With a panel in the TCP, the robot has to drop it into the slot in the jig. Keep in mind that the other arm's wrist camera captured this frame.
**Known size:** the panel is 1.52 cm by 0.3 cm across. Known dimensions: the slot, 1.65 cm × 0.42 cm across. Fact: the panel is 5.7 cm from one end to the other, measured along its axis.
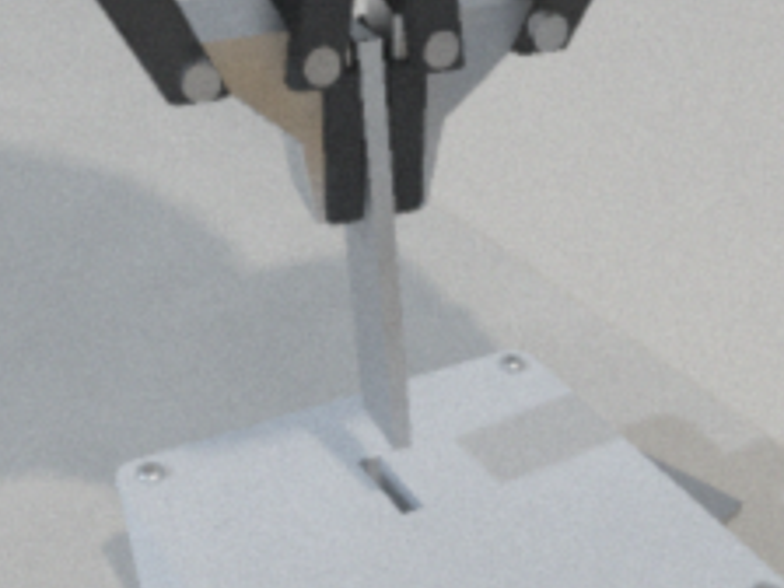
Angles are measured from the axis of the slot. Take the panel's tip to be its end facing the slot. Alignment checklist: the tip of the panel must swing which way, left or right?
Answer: left

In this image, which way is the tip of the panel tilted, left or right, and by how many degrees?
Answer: Right, 4 degrees

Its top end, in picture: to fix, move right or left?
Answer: right

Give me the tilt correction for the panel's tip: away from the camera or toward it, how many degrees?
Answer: Away from the camera, 5°

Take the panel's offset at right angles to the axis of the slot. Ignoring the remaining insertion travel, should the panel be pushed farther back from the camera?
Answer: Yes.

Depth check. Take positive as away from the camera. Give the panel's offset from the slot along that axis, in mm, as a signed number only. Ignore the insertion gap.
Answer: -1.7

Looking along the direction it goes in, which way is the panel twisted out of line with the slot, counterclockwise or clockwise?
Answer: It's twisted 8° clockwise out of line.

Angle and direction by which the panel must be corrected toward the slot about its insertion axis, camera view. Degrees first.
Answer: 8° counterclockwise
